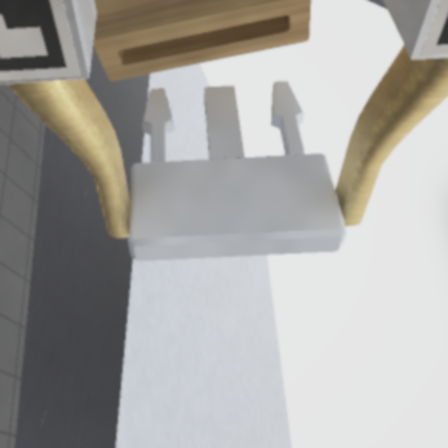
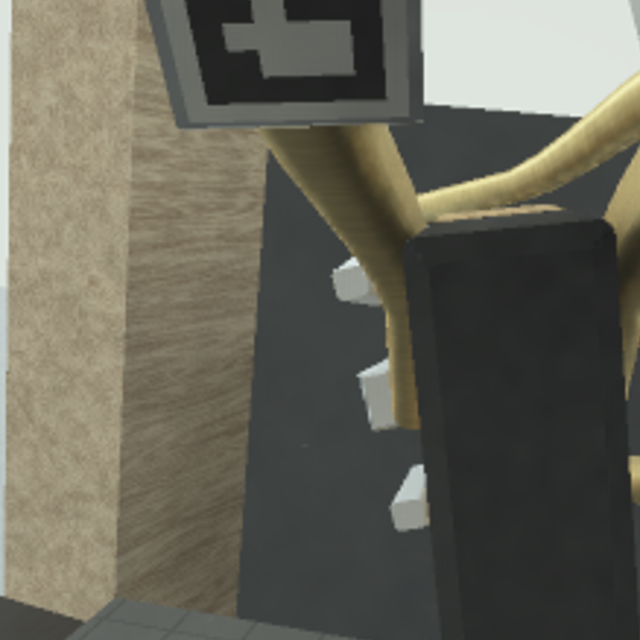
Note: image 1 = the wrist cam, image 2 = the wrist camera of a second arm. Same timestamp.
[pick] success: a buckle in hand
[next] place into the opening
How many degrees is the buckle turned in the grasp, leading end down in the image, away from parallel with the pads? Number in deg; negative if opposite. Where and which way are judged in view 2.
0

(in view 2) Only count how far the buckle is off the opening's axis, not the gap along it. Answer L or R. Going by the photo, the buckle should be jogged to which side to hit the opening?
R

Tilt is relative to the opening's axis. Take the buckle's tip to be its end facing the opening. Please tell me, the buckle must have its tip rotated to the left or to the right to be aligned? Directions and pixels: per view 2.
To the right.

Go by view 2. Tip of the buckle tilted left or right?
Left

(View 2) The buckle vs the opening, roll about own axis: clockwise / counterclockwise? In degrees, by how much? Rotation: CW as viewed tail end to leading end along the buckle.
clockwise, 8 degrees
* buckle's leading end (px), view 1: (218, 91)
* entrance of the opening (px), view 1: (203, 41)
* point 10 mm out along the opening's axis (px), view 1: (208, 77)
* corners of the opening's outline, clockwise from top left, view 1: (116, 51), (290, 14), (290, 31), (122, 65)
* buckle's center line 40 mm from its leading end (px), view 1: (234, 225)
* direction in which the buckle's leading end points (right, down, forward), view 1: [-0.02, -0.79, 0.62]
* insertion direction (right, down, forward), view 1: [-0.08, -0.89, 0.45]
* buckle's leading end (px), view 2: (379, 400)
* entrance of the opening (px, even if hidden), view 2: (511, 403)
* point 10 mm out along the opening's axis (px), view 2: (509, 387)
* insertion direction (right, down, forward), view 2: [-0.06, 0.20, -0.98]
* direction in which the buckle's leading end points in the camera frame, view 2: [-0.26, 0.19, -0.95]
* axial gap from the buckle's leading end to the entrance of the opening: 1.4 mm
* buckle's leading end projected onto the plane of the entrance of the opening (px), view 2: (378, 403)
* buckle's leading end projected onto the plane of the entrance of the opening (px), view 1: (218, 86)

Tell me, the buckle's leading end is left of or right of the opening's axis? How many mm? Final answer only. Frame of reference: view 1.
right, 1.8 mm

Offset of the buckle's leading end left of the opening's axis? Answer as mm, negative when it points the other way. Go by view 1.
-1.8
